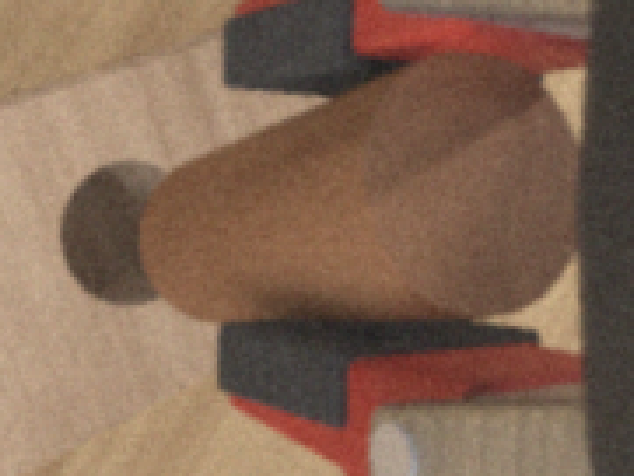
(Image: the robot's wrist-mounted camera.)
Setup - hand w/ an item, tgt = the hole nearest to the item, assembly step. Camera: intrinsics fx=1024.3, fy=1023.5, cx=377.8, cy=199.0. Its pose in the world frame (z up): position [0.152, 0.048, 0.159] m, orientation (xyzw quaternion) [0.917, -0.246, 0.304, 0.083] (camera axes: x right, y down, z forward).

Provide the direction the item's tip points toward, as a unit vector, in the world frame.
[0.04, -0.16, -0.99]

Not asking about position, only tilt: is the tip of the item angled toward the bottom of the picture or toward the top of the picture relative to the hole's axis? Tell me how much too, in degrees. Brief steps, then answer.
Tip at [222, 238]
50 mm back along its center line: [458, 186]
If it were straight, that would be at [517, 260]
The difference has a component of 67.3 px toward the top of the picture
At about 12.57 px/mm, that's 67.3 / 12.57 = 5.4 mm
Its rear end leans asin(5.4 / 50) = 6° that way, so its tip points toward the bottom of the picture
=> 6 degrees down

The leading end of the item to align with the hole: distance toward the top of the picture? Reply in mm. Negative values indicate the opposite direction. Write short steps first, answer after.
Tip at [222, 238], hole at [132, 232]
Gap along the axis ≈ 26.9 mm
Pushed straight in, it lands at [131, 232]
Its miss has a component of 0.5 px toward the top of the picture
Scale that way ≈ 7.1 px/mm
Offset = 0.5 / 7.1 = 0.1 mm
=> -0.1

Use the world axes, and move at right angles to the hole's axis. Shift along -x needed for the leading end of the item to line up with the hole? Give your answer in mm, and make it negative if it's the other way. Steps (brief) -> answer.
Move toward the bottom of the picture ≈ 0.1 mm, along [-0.57, -0.82, 0.00]
Move to the far side ≈ 0.0 mm, along [0.82, -0.57, 0.00]
x: 0.1 × -0.57 + 0.0 × 0.82 = -0.1 mm
=> 0.1

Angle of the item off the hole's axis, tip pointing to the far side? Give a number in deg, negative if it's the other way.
7

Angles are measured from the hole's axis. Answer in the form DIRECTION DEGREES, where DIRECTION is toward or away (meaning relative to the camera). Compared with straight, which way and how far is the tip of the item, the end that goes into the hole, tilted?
away 7

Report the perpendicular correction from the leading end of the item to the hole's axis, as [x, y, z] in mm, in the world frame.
[0.0, -0.1, 0.0]

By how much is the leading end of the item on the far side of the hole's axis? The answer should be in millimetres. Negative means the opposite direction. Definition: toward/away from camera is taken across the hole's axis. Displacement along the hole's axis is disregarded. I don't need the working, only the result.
0.0
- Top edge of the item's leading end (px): [226, 155]
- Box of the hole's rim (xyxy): [59, 159, 198, 306]
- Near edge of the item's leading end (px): [139, 234]
